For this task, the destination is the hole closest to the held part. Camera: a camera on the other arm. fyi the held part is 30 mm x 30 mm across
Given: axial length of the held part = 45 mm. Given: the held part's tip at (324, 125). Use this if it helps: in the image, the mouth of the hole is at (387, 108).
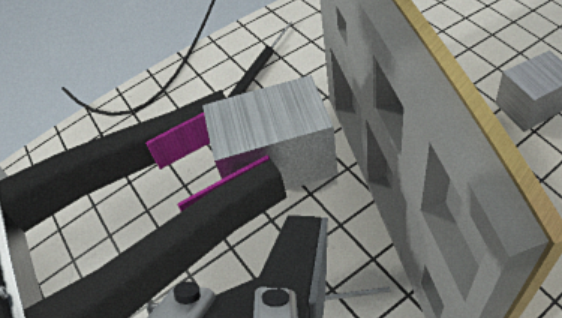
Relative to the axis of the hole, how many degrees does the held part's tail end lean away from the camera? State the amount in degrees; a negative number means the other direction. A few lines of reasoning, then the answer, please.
If it were straight, the held part would be seen about 82° from end-on
It's seen about 82° from end-on
Its tail end leans 82 - 82 = 0°
Answer: 0
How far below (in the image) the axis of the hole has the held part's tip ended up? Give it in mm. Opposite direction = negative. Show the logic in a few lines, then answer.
Leading end at (324, 125), hole at (387, 108)
Gap along the axis ≈ 27.2 mm
Pushed straight in, it lands at (387, 108)
Its miss has a component of 0.0 px down in the image
Scale that way ≈ 2.39 px/mm
Offset = 0.0 / 2.39 = 0.0 mm
Answer: 0.0
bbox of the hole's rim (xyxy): [373, 57, 402, 158]
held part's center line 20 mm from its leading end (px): (277, 138)
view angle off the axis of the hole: 75°
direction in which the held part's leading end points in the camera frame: [0.95, -0.28, 0.15]
